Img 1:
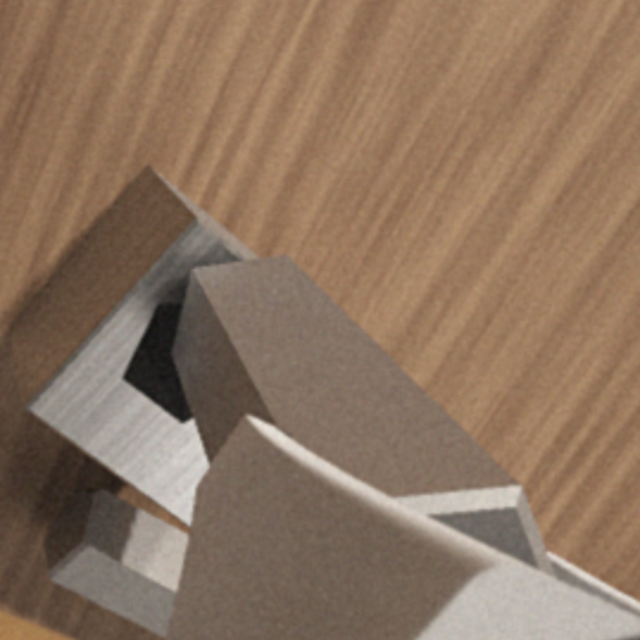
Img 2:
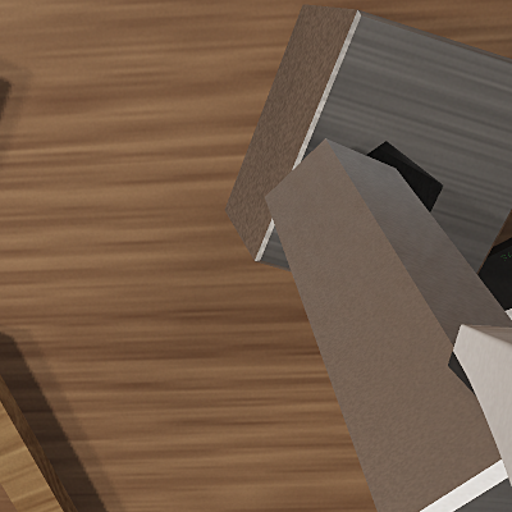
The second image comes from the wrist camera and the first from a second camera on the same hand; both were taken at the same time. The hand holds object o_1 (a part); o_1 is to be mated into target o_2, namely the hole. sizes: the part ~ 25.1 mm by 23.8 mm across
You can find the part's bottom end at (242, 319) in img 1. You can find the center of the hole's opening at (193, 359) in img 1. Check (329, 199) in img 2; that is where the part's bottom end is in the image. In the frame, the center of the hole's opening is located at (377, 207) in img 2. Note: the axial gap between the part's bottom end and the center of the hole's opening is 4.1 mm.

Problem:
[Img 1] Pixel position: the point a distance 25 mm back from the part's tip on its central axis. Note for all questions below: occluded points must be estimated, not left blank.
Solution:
(268, 361)
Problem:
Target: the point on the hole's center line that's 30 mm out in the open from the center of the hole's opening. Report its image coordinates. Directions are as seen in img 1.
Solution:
(236, 432)
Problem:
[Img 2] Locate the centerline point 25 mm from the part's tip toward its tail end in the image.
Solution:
(357, 253)
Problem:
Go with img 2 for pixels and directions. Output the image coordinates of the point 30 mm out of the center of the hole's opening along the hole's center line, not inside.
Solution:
(430, 249)
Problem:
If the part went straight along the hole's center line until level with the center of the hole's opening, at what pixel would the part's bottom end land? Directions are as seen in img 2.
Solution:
(324, 195)
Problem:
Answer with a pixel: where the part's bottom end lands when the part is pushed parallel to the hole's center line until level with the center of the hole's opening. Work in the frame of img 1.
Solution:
(235, 311)
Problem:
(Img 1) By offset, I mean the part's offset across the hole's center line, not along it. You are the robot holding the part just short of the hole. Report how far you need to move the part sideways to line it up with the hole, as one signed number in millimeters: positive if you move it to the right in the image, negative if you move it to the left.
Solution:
-6 mm
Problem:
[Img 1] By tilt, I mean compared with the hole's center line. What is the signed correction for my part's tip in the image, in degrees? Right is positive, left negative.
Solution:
-7.1°
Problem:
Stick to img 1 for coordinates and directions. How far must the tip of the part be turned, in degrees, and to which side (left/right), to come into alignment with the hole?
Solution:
7.1 degrees, left
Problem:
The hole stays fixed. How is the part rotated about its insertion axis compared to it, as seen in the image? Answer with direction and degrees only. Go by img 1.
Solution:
counterclockwise 12.3 degrees
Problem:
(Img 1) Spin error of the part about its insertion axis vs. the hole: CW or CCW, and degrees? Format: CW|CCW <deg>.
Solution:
CCW 12.3
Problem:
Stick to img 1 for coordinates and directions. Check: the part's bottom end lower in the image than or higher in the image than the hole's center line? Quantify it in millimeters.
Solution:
10 mm higher
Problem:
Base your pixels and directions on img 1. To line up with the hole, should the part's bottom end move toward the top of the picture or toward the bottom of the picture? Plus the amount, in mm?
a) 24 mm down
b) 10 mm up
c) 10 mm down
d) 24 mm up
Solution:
c
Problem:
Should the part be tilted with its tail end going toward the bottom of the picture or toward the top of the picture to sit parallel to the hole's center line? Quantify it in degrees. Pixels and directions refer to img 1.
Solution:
4.8° down
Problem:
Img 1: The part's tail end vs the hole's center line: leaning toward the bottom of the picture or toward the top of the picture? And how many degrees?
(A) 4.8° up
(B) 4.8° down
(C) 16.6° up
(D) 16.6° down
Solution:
A
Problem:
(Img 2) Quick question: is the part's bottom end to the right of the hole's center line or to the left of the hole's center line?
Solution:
Left
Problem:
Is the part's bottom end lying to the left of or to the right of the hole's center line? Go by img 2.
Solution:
Left
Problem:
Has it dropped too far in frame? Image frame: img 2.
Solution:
No
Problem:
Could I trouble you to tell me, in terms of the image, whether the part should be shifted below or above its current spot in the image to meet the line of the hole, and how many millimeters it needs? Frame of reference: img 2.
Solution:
Below, 2 mm
